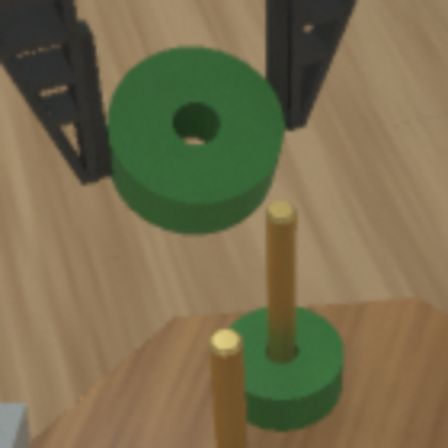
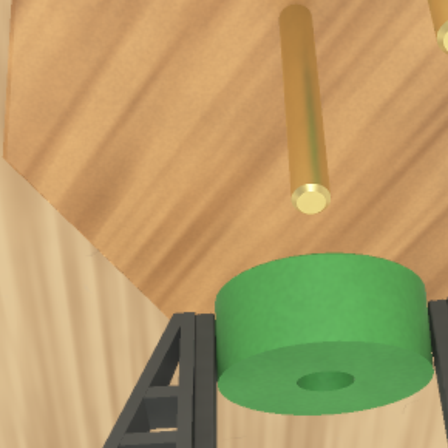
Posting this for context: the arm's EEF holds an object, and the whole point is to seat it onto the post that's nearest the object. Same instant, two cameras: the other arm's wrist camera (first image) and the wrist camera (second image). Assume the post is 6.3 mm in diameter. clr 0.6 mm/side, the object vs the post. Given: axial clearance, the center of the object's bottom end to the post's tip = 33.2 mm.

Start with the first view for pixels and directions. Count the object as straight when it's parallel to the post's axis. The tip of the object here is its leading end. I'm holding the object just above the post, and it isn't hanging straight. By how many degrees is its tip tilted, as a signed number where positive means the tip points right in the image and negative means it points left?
-5.9°
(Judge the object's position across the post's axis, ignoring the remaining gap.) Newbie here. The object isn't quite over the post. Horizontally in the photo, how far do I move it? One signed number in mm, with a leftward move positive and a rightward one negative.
-3.6 mm
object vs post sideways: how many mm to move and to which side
3.6 mm, right
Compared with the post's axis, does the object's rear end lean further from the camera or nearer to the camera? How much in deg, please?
20.8° nearer
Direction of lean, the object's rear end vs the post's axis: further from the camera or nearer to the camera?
nearer
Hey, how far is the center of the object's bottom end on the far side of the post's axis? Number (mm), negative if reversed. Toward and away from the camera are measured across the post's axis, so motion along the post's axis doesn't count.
+10.8
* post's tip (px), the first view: (225, 339)
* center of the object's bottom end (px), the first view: (191, 159)
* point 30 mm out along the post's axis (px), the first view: (218, 217)
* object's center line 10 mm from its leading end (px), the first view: (195, 128)
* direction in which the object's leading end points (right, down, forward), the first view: [-0.11, 0.30, 0.95]
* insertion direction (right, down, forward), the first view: [0.02, 0.61, 0.79]
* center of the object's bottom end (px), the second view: (320, 298)
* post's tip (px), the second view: (311, 202)
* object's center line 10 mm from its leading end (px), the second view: (325, 369)
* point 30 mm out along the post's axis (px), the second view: (323, 340)
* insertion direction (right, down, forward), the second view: [-0.05, -0.75, 0.66]
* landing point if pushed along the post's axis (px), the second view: (306, 144)
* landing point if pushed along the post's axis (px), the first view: (202, 297)
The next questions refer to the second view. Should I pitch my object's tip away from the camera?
Yes.
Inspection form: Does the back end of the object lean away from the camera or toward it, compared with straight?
The back end leans 21.6° away from the camera.
